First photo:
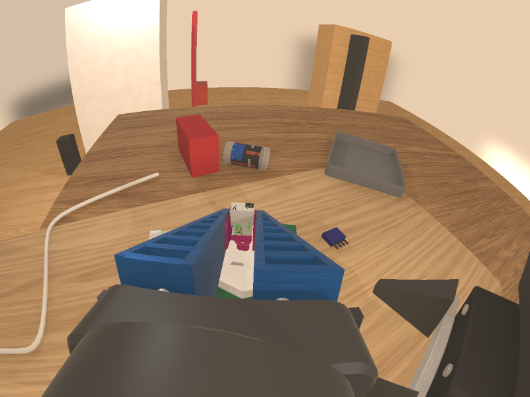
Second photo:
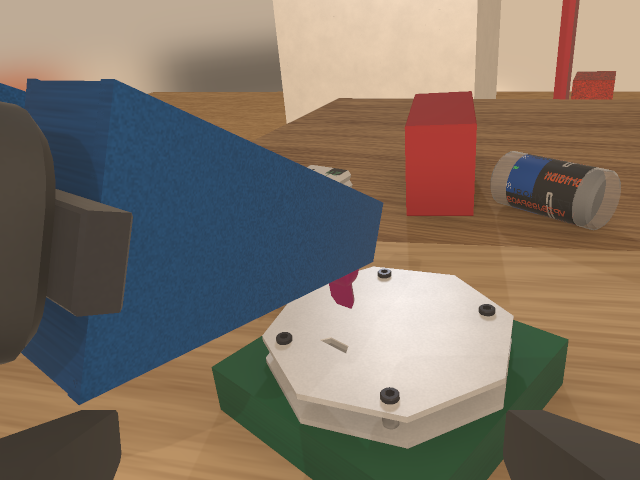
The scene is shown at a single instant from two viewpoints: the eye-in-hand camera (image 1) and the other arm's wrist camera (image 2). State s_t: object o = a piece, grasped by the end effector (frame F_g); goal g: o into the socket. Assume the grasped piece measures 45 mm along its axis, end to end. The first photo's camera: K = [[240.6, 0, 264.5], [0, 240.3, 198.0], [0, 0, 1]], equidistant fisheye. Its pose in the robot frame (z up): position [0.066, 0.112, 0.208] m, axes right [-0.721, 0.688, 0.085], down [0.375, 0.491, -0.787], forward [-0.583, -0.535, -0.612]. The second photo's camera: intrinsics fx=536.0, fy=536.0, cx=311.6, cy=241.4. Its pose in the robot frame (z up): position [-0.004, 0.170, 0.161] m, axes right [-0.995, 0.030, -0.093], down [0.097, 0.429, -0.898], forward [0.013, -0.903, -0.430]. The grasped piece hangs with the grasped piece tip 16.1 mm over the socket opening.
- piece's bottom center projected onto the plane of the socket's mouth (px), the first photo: (242, 262)
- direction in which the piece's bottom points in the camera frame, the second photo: [0.17, 0.87, 0.46]
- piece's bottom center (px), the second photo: (345, 305)
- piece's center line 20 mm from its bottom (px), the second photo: (335, 250)
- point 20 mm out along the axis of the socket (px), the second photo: (331, 292)
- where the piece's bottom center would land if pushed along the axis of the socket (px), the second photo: (348, 347)
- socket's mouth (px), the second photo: (336, 344)
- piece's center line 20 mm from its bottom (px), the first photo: (242, 233)
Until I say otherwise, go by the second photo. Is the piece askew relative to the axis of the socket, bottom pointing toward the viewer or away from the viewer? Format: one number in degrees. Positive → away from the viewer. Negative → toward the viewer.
2
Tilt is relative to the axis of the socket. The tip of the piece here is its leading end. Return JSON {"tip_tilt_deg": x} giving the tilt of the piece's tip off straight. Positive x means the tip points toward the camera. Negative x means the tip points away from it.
{"tip_tilt_deg": -2}
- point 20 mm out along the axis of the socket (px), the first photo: (237, 247)
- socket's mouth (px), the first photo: (237, 263)
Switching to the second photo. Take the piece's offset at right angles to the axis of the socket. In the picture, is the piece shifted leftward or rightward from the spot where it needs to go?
It's shifted rightward.
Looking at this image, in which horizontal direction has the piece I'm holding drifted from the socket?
To the right.
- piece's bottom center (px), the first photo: (243, 249)
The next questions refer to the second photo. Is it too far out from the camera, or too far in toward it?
Too far in toward the camera, 2.2 mm.
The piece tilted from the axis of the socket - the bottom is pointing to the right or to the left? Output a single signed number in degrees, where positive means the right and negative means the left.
5
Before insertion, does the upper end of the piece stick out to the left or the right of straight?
left
